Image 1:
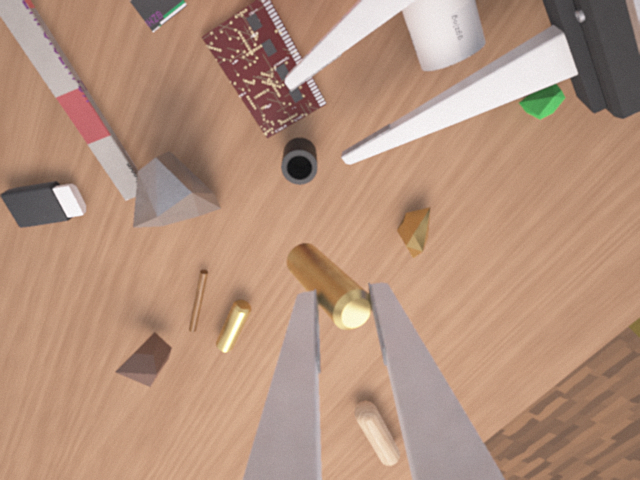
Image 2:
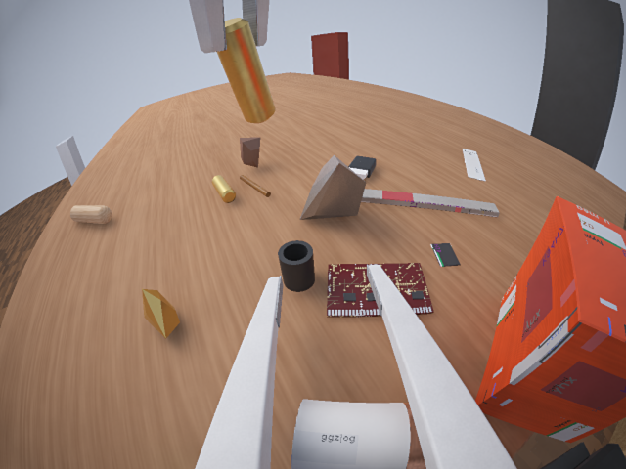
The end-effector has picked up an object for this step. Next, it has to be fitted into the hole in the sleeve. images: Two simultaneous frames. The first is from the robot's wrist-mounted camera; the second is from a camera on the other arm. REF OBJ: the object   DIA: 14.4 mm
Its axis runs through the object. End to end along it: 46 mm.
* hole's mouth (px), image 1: [299, 167]
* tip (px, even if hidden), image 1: [301, 257]
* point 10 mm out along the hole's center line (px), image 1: [299, 174]
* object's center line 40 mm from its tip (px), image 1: [347, 304]
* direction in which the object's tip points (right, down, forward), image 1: [-0.43, -0.32, 0.84]
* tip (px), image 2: [261, 116]
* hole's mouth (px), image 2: [295, 252]
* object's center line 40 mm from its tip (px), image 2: [232, 36]
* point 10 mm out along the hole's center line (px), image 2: [293, 239]
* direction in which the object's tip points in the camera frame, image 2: [0.14, 0.45, 0.88]
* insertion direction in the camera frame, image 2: [0.06, 0.77, 0.63]
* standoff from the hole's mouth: 79.1 mm
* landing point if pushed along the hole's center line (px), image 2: [281, 248]
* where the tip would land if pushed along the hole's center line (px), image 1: [302, 182]
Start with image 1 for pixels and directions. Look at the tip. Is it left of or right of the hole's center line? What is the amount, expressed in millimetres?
right, 2.1 mm
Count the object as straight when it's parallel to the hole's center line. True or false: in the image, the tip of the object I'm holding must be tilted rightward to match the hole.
True
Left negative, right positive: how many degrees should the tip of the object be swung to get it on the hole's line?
22°
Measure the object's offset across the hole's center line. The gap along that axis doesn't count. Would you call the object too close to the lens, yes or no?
No
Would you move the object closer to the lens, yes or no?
Yes
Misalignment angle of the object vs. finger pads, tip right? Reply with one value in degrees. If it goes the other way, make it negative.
-24
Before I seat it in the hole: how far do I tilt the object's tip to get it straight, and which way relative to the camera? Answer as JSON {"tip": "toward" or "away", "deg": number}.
{"tip": "toward", "deg": 10}
